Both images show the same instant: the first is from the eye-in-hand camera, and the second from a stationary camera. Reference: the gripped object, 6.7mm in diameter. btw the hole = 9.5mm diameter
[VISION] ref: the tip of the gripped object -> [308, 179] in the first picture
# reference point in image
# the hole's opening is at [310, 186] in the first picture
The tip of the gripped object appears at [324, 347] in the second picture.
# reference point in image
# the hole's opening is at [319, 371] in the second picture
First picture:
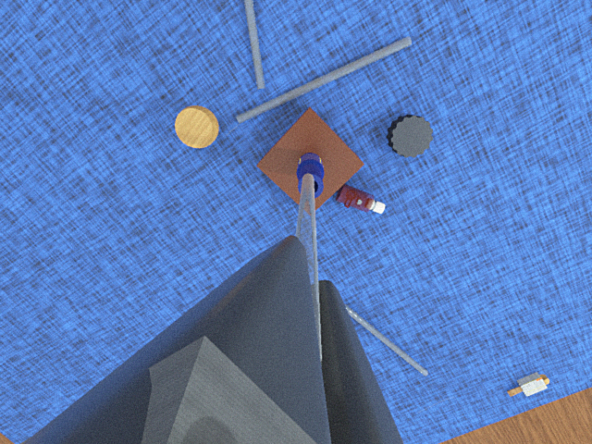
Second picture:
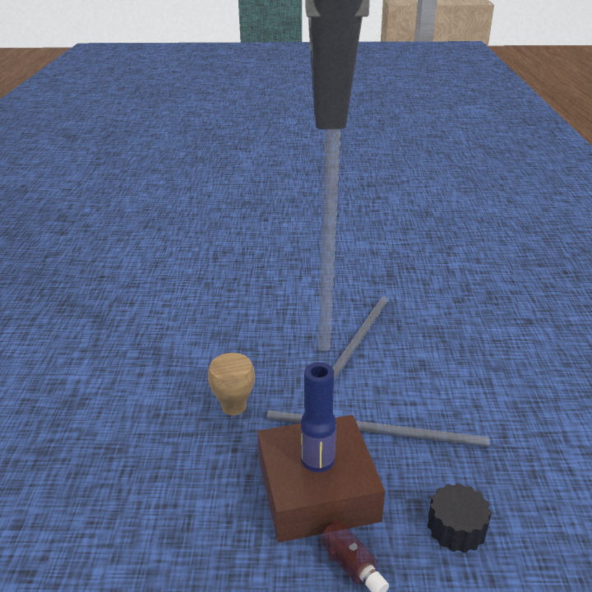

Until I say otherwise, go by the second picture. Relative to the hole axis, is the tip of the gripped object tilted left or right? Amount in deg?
left, 1 deg

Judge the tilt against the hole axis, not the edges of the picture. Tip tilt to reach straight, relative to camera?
3° away from the camera.

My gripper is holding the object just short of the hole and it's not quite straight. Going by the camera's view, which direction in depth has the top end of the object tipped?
Away from the camera

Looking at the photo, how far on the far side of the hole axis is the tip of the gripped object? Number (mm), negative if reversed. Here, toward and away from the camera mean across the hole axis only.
7.4
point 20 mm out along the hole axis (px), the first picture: [311, 195]
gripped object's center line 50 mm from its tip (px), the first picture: [307, 200]
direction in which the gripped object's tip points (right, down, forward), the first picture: [0.04, -0.32, 0.95]
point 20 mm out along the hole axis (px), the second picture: [319, 342]
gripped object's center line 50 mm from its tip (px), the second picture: [327, 265]
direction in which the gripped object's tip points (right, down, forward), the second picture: [-0.01, 0.86, 0.51]
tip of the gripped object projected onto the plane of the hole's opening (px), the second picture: [323, 363]
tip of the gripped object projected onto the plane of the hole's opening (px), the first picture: [308, 174]

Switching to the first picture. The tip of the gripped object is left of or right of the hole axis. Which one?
left

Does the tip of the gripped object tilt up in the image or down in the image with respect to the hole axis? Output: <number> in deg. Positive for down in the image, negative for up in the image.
3
